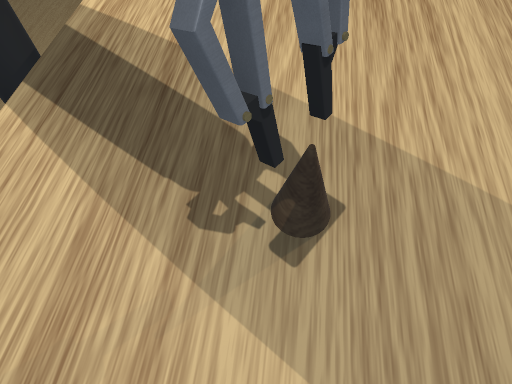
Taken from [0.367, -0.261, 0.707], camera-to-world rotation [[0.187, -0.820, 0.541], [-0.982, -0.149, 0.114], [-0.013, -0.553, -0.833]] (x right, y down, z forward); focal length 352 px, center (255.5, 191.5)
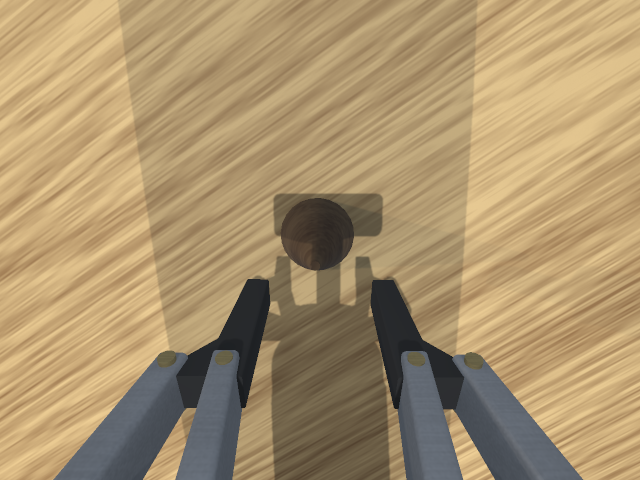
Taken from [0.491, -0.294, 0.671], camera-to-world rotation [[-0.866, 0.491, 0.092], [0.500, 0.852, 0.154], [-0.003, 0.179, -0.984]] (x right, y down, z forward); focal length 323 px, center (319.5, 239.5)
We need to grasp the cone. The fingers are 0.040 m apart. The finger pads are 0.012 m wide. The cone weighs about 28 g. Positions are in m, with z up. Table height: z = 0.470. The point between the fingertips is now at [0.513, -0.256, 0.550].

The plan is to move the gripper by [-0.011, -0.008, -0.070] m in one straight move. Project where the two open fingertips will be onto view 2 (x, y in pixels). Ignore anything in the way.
[296, 232] and [363, 232]

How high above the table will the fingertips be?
0.010 m

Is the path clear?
No.

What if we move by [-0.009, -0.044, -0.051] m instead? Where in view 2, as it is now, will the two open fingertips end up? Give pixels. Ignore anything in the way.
[254, 181] and [330, 182]

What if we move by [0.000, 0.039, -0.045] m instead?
[319, 323] and [392, 323]

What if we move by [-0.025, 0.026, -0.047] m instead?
[347, 281] and [421, 281]

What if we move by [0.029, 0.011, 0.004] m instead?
[219, 353] and [321, 354]

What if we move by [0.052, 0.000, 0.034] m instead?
[107, 411] and [238, 412]

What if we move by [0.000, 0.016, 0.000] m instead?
[290, 325] and [390, 325]

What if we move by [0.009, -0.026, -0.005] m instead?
[218, 244] and [318, 245]

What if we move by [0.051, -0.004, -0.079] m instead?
[218, 283] and [280, 283]
